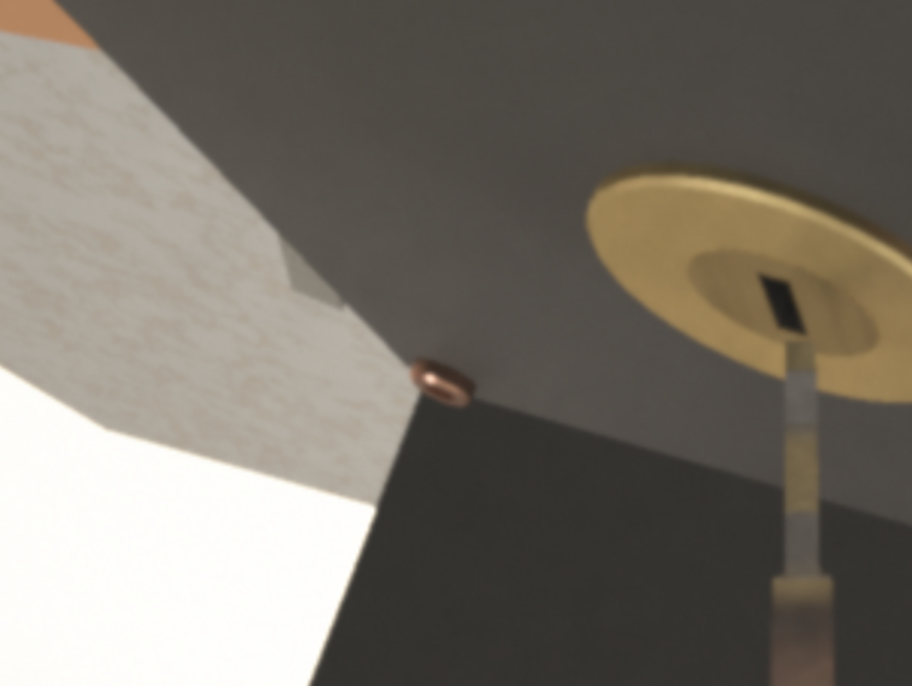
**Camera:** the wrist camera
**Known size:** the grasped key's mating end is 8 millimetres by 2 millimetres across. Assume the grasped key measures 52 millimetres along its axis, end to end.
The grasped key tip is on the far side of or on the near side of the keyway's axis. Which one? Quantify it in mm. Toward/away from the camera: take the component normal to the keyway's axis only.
Near side, 0.8 mm
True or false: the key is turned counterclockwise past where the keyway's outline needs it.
False
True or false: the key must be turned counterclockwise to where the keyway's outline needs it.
True
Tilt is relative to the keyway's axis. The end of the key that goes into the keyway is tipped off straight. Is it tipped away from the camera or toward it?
away
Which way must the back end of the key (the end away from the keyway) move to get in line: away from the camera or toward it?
Away from the camera
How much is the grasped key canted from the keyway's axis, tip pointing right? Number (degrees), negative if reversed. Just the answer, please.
-14
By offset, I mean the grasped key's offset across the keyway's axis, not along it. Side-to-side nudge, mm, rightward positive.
-2.3 mm
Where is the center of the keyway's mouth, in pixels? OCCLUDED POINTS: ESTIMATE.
(783, 305)
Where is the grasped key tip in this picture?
(800, 355)
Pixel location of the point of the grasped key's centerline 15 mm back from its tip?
(801, 522)
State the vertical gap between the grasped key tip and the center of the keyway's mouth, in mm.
3.1 mm
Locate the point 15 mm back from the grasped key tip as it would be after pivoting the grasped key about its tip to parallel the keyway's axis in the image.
(727, 558)
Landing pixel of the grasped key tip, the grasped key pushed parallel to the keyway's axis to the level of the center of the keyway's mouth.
(816, 313)
